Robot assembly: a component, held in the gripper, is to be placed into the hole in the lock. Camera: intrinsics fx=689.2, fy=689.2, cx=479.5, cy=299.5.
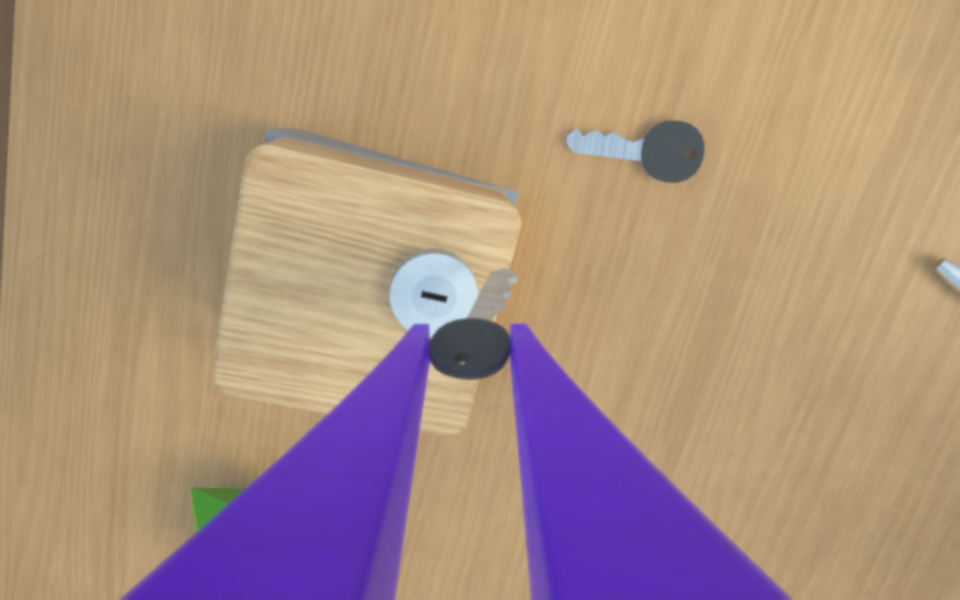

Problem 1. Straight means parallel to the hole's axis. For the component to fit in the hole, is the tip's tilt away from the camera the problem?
No
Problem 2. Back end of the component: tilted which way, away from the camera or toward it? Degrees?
Away from the camera, 15°
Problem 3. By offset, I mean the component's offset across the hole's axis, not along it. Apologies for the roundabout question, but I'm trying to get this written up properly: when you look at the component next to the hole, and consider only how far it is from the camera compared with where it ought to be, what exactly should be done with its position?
Move it farther from the camera
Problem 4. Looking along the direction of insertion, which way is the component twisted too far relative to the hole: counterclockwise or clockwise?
counterclockwise
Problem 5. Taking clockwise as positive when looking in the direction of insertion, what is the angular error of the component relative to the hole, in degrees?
-15°
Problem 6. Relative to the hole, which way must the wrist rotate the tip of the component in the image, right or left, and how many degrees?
Left, 24 degrees
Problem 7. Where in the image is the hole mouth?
x=434, y=296
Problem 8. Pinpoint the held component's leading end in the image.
x=506, y=271
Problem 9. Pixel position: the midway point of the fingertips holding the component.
x=470, y=341
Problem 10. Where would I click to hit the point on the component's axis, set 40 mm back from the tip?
x=464, y=359
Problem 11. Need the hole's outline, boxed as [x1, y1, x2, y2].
[420, 290, 448, 303]
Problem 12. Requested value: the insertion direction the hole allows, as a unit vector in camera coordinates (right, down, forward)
[-0.07, -0.30, 0.95]
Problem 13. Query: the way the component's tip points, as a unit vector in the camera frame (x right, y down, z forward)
[0.29, -0.57, 0.77]
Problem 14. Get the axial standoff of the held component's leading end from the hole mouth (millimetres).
15 mm
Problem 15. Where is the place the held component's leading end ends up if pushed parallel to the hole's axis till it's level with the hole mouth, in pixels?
x=501, y=258
